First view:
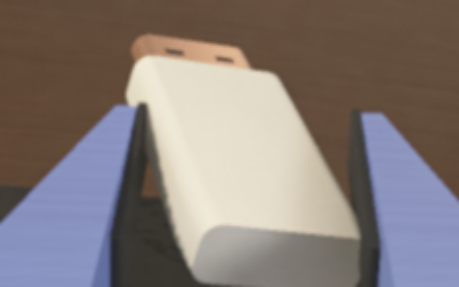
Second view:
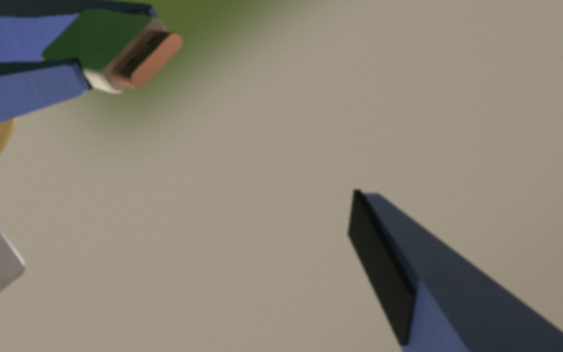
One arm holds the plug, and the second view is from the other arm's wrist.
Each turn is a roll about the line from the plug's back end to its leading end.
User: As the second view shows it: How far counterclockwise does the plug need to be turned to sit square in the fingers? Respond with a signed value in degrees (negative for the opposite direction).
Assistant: -15

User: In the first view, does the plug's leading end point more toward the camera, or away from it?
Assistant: Away

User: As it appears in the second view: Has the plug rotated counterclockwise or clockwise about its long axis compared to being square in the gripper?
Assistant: Counterclockwise
